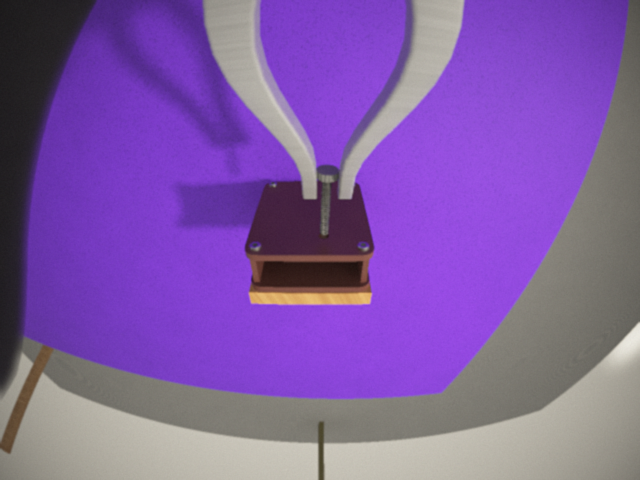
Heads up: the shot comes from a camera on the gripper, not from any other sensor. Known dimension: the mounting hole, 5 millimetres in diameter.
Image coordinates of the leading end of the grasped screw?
[323, 232]
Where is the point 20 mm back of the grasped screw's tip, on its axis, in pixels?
[326, 196]
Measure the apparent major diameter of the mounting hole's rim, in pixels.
10
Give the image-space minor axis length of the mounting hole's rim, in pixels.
6
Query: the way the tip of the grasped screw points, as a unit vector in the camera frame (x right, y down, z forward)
[-0.04, 0.74, 0.67]
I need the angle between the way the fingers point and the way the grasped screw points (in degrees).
26
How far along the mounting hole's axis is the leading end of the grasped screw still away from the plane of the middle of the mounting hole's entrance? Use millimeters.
4.5 mm
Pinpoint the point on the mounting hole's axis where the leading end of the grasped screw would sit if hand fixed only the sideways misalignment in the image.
[323, 228]
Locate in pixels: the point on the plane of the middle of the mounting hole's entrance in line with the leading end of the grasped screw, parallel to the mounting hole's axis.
[323, 240]
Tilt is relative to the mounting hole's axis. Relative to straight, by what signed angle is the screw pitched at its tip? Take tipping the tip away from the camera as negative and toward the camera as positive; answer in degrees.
-5°
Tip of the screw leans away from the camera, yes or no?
Yes
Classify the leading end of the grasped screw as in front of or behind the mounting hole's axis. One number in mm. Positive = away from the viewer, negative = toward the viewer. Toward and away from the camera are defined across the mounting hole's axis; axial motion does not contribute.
-3.4
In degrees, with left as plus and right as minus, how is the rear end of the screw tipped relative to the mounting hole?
-2°
